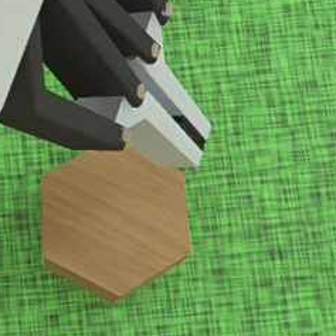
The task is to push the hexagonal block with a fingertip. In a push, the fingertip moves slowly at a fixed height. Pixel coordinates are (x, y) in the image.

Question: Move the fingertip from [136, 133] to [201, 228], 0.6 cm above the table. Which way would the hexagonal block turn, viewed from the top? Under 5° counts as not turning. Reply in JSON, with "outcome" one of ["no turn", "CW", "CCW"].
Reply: {"outcome": "CW"}
